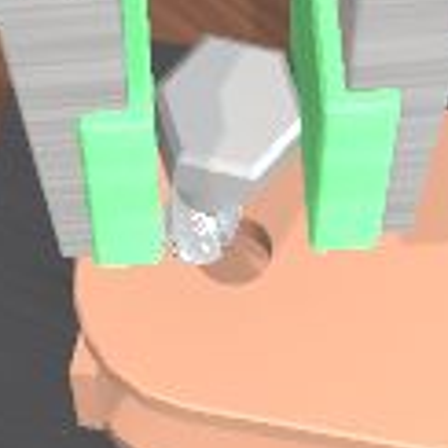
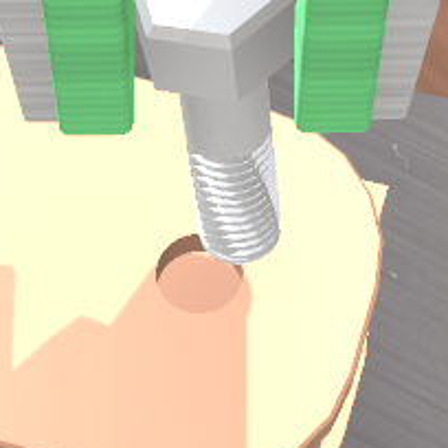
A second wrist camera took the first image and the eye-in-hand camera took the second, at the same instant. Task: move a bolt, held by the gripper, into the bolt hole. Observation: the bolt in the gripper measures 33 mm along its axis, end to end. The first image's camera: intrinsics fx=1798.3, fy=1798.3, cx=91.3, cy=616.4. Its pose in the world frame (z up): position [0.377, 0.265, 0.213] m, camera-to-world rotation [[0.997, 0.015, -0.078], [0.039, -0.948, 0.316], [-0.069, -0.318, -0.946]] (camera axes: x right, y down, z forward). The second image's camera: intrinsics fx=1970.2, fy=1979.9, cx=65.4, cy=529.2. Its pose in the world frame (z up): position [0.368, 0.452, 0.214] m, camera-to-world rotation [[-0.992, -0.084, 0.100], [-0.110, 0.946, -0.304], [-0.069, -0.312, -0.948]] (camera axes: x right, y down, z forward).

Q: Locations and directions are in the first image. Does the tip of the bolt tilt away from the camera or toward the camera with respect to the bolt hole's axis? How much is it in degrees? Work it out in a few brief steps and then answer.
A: If it were straight, the bolt would be seen about 31° from end-on
It's seen about 20° from end-on
Its back end leans 31 - 20 = 11° toward the camera, so its tip points away from the camera
Answer: Away, 11°
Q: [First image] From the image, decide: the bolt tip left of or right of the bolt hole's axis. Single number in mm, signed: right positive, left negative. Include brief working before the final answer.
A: Tip at x=197, y=230, bolt hole at x=233, y=250
Gap along the axis ≈ 6.5 mm
Pushed straight in, it lands at x=198, y=261
Its miss has a component of 35.2 px left
Scale that way ≈ 9.04 px/mm
Offset = 35.2 / 9.04 = 3.9 mm
Answer: -3.9
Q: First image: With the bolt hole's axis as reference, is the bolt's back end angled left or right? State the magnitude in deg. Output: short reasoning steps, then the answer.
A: Tip at x=197, y=230
30 mm back along its center line: x=227, y=116
If it were straight, that would be at x=193, y=60
The difference has a component of 33.3 px right
At about 10.98 px/mm, that's 33.3 / 10.98 = 3.0 mm
Its back end leans asin(3.0 / 30) = 6° that way, so its tip points left
Answer: Right, 6°
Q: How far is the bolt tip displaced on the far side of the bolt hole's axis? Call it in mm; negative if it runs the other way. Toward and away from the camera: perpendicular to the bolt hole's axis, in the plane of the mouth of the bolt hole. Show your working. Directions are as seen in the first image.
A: The first image: tip at x=197, y=230, bolt hole at x=233, y=250
The second image: tip at x=240, y=233, bolt hole at x=199, y=273
Let g be the gap along the axis, d the offset away from the first image's camera, and s the offset to the right in the first image
s ≈ -3.9 mm
In the first image it looks 2.1 mm out along the axis: 0.5 g + 0.87 d + 0.02 s = 2.1
In the second image it looks 3.7 mm out along the axis: 0.43 g - 0.9 d + 0.07 s = 3.7
Solving: g = 6.6 mm, d = -1.3 mm
Answer: -1.3
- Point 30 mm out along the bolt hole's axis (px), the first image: x=235, y=89
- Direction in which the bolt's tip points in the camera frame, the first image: [-0.03, 0.13, 0.99]
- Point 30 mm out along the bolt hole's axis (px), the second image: x=197, y=117
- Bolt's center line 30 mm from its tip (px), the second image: x=213, y=7
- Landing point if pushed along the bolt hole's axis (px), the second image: x=239, y=263
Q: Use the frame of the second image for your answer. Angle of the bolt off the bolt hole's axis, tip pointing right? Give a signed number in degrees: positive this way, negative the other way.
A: 5
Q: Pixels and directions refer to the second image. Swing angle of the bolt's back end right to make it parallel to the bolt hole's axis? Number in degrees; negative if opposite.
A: 5
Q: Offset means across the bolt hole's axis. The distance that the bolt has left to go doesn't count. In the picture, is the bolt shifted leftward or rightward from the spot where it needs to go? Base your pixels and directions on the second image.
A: It's shifted rightward.
